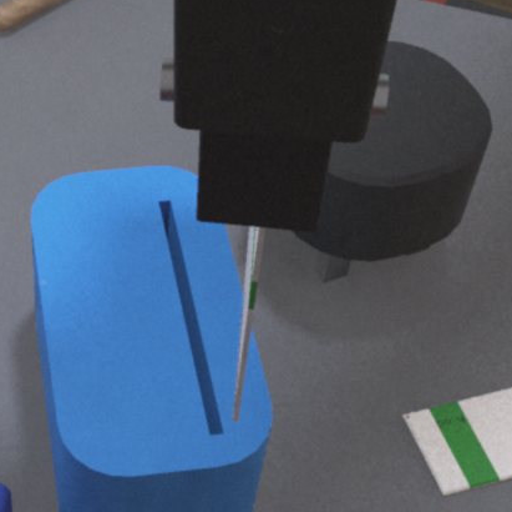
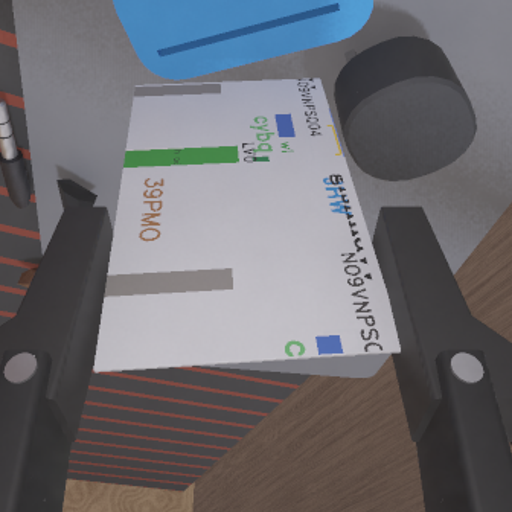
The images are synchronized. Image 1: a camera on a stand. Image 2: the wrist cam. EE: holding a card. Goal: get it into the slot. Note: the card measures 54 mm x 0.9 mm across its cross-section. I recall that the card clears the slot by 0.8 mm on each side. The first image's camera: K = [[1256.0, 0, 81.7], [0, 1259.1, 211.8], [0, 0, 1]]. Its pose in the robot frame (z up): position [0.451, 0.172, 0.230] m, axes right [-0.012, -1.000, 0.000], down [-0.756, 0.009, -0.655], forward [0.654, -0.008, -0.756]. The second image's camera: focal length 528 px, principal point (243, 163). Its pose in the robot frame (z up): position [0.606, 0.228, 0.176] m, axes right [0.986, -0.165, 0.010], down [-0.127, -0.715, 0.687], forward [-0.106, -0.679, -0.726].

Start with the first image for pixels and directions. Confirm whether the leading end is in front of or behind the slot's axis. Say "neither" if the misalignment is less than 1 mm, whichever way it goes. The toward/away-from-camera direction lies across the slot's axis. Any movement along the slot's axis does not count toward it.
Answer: in front

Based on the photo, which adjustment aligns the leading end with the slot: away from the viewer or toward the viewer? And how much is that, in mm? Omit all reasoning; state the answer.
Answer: away, 5.0 mm

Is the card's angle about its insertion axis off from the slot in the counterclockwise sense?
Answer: No.

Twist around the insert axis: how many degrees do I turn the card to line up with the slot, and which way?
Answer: 16°, counterclockwise

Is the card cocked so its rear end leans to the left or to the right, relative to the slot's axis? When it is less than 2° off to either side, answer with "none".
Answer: none

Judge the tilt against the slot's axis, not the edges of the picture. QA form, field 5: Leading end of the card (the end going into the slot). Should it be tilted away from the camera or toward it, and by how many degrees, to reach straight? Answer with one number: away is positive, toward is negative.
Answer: 3°
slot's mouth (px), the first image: (188, 308)
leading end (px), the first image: (245, 299)
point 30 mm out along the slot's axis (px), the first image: (199, 205)
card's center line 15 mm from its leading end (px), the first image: (253, 242)
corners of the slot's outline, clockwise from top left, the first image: (158, 201), (170, 200), (223, 433), (209, 435)
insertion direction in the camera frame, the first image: [0.00, 0.65, 0.76]
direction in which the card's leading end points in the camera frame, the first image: [0.01, 0.70, 0.72]
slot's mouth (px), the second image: (245, 31)
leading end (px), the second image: (228, 82)
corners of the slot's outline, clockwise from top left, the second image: (156, 50), (338, 2), (339, 10), (159, 57)
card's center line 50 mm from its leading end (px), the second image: (238, 208)
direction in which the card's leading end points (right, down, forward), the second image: [-0.07, -0.67, 0.74]
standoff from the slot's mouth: 12.0 mm
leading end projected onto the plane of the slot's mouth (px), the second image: (228, 60)
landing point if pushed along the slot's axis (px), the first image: (239, 337)
